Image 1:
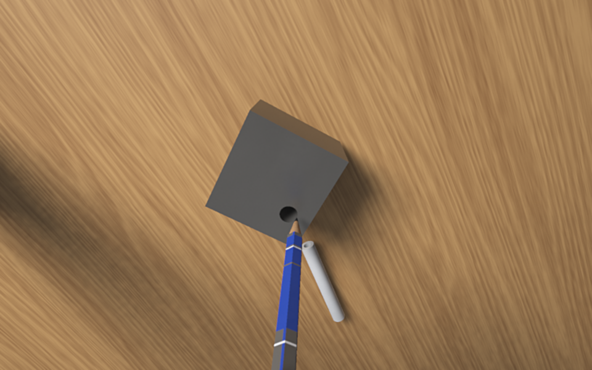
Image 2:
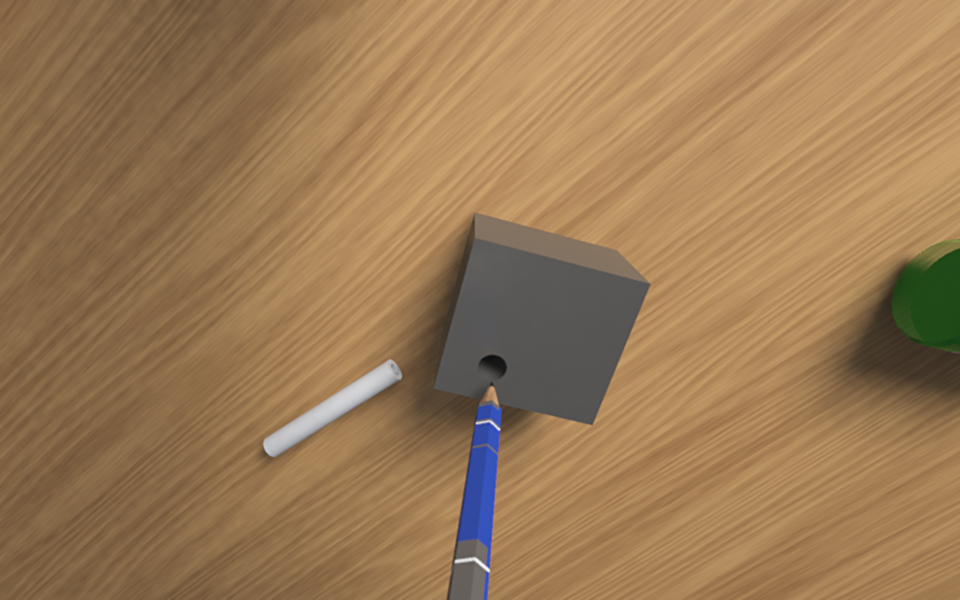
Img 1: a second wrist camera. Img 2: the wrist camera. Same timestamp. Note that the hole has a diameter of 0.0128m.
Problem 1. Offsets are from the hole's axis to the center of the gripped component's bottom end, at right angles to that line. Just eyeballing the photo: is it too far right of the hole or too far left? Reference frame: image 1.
It's too far right.
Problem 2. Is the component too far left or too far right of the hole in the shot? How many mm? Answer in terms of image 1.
Right, 5.8 mm
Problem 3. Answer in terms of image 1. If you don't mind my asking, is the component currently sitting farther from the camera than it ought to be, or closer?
farther
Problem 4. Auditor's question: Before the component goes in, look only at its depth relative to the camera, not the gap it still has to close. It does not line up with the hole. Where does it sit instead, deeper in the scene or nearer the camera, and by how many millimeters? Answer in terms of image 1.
Deeper in the scene, 1.1 mm
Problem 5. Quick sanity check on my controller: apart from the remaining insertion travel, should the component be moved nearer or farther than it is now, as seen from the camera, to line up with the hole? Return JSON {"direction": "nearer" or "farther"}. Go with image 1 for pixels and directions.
{"direction": "nearer"}
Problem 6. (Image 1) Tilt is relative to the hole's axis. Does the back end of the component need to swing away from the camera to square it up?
No
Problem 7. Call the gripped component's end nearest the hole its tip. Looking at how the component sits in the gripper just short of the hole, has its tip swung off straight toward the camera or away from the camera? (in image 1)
Its tip has swung 5° toward the camera.
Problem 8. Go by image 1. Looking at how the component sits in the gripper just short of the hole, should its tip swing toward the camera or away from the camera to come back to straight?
Its tip should swing 5° away from the camera.
